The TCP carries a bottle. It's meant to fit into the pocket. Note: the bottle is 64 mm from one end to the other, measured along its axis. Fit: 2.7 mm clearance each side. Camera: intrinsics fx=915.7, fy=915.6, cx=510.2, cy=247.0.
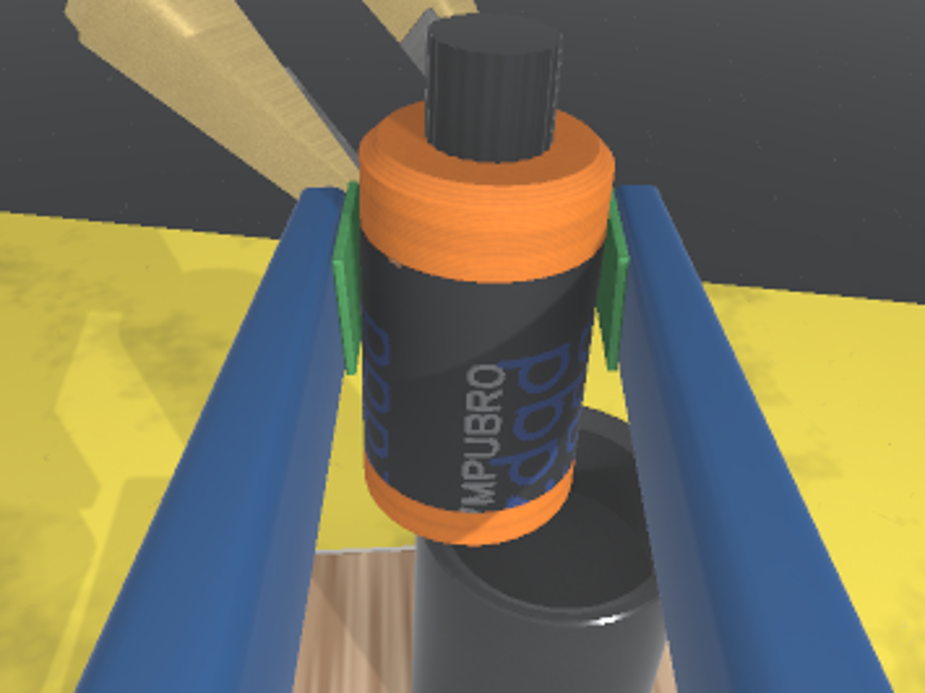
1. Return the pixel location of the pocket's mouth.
(557, 497)
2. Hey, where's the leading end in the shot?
(468, 474)
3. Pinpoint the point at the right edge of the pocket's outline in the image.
(672, 512)
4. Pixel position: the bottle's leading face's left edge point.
(380, 464)
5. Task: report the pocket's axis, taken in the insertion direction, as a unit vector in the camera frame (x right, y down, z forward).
[-0.08, 0.82, 0.57]
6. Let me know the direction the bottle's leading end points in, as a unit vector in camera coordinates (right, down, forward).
[-0.07, 0.86, 0.50]
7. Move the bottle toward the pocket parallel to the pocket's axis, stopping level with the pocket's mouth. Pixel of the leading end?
(465, 511)
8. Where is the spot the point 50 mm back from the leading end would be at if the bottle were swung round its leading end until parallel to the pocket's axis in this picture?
(490, 168)
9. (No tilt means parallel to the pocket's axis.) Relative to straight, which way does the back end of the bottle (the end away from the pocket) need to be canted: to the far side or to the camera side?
Camera side
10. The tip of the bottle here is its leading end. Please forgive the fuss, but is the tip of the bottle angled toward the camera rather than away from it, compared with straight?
Yes
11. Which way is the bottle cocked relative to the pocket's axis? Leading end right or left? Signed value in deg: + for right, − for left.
0.9
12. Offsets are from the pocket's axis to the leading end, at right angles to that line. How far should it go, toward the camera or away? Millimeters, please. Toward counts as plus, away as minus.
-4.6 mm
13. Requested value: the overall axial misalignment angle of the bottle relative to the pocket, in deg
4.4 deg
